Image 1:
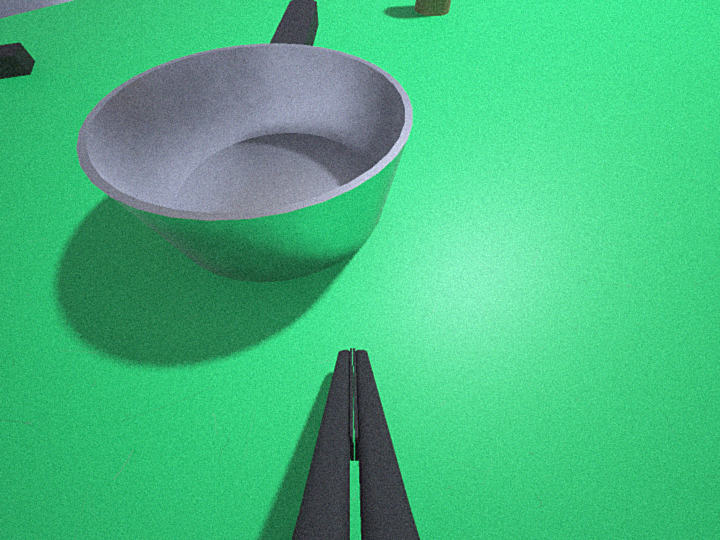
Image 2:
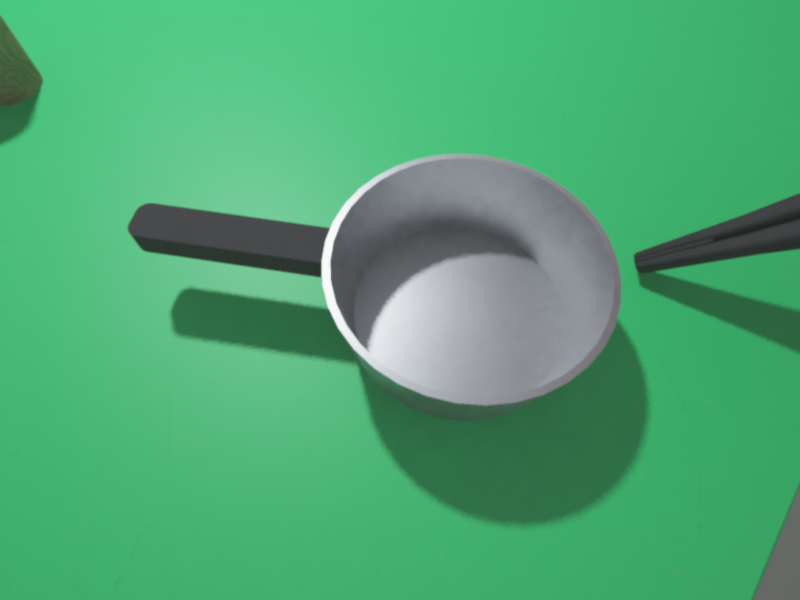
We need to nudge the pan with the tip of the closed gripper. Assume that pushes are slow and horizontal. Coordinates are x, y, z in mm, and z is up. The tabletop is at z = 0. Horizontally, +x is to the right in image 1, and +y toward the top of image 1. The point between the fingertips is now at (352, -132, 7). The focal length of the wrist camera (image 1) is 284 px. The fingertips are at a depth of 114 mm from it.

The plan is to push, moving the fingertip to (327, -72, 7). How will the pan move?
It slides along with almost no turn.
